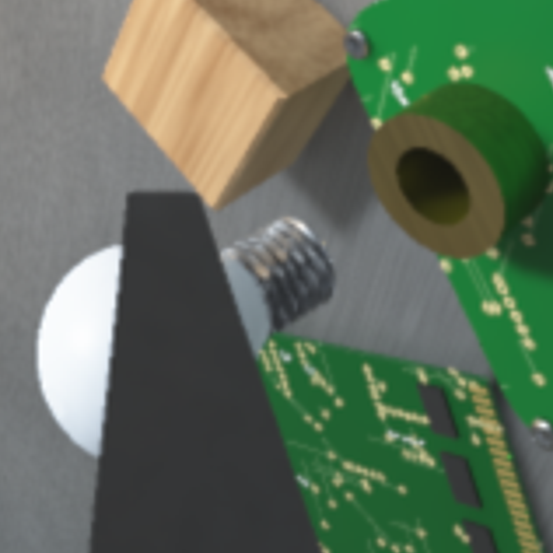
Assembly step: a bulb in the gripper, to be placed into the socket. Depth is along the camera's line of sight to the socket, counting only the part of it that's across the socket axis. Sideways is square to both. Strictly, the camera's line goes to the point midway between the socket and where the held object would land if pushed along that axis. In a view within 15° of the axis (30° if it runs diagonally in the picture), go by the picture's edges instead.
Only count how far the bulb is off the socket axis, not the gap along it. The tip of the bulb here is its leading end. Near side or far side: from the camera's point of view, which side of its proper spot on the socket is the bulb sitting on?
Near side
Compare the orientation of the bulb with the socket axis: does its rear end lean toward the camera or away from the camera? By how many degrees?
away, 3°
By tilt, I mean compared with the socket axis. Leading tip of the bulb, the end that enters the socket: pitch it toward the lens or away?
Away
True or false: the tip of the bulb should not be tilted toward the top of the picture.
False
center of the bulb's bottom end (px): [304, 259]
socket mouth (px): [432, 186]
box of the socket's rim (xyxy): [396, 146, 470, 225]
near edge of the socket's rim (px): [457, 168]
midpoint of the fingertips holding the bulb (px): [158, 299]
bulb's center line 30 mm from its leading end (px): [118, 365]
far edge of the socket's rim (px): [408, 203]
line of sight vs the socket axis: 45°
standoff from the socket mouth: 29.0 mm
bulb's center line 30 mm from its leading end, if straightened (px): [135, 382]
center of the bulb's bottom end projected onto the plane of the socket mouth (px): [429, 167]
